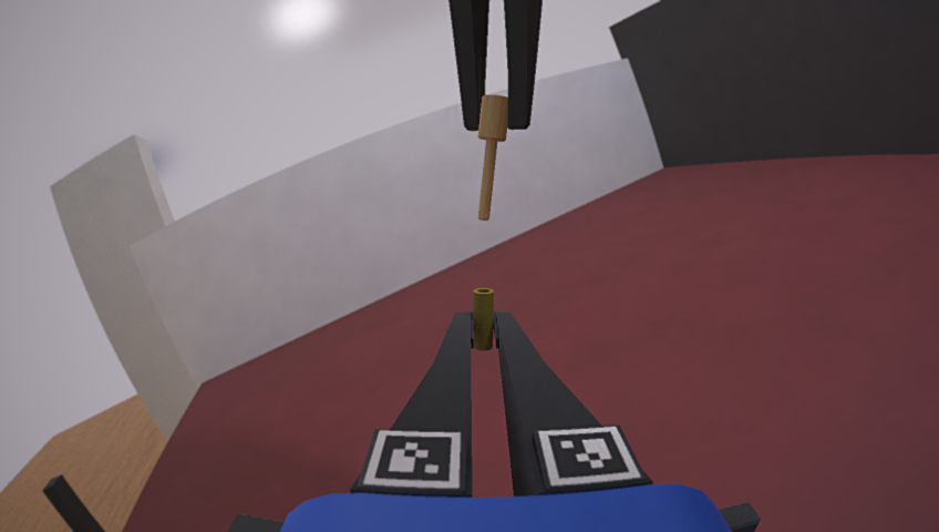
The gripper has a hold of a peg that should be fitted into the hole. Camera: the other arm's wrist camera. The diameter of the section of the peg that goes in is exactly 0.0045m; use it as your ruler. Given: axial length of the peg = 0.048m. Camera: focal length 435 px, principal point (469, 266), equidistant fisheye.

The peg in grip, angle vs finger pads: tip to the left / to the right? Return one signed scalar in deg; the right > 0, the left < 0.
-4
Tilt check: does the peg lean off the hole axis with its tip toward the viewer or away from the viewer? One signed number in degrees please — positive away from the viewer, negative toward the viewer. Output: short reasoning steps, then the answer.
If it were straight, the peg would be seen about 83° from end-on
It's seen about 84° from end-on
Its back end leans 84 - 83 = 1° away from the viewer, so its tip points toward the viewer
Answer: -1
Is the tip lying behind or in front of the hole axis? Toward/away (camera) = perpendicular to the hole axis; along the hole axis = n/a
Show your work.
Tip at (483, 220), hole at (483, 290)
Gap along the axis ≈ 27.6 mm
Pushed straight in, it lands at (482, 288)
Its miss has a component of 2.1 px away from the viewer
Scale that way ≈ 0.71 px/mm
Offset = 2.1 / 0.71 = 3.0 mm
Answer: behind
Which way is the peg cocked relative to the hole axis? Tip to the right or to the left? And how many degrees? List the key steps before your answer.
Tip at (483, 220)
30 mm back along its center line: (491, 142)
If it were straight, that would be at (483, 142)
The difference has a component of 7.9 px to the right
At about 2.63 px/mm, that's 7.9 / 2.63 = 3.0 mm
Its back end leans asin(3.0 / 30) = 6° that way, so its tip points to the left
Answer: 6° left
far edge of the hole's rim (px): (483, 289)
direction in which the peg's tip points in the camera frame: [-0.10, 0.97, 0.21]
